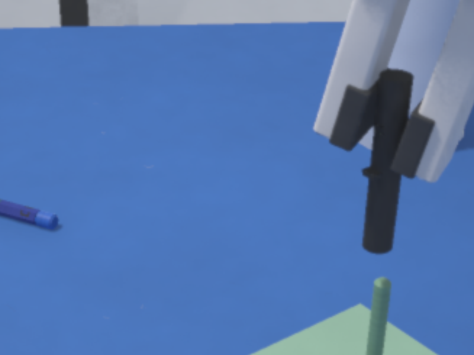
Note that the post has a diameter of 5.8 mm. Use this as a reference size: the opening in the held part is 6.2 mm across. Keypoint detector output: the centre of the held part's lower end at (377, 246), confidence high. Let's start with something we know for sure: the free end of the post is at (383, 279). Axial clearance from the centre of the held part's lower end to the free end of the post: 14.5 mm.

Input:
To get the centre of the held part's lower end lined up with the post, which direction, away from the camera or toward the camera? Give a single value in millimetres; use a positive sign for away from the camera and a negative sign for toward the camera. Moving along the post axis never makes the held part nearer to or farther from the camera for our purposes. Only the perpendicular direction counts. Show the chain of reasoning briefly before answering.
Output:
Bottom at (377, 246), post at (383, 279)
Gap along the axis ≈ 14.5 mm
Pushed straight on, it lands at (372, 284)
Its miss has a component of 6.0 px toward the camera
Scale that way ≈ 1.66 px/mm
Offset = 6.0 / 1.66 = 3.6 mm
Answer: 3.6

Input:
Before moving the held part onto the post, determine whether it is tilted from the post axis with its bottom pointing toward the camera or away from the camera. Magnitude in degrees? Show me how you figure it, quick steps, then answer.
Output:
If it were straight, the held part would be seen about 59° from end-on
It's seen about 59° from end-on
Its rear end leans 59 - 59 = 0°
Answer: 0°

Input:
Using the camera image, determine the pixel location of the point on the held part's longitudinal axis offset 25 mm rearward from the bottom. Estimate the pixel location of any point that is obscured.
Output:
(385, 177)

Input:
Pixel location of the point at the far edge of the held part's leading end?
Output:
(378, 238)

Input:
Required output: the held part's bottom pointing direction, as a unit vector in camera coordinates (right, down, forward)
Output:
[-0.03, 0.84, 0.54]

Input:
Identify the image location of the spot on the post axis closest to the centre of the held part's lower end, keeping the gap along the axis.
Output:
(387, 241)
